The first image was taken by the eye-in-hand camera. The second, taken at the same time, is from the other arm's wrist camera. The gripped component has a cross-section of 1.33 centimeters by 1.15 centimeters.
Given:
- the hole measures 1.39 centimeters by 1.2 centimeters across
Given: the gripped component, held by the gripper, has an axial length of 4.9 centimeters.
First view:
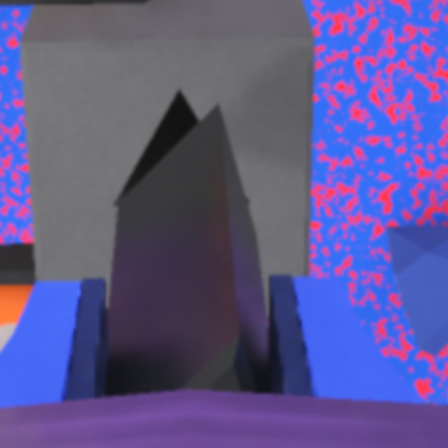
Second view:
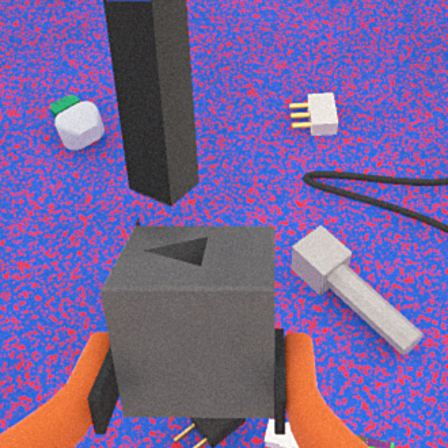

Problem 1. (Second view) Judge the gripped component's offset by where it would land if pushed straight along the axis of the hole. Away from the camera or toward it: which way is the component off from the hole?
away

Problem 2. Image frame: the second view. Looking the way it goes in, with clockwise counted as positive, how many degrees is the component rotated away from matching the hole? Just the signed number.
+15

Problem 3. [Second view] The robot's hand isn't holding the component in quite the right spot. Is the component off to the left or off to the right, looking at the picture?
It's off to the left.
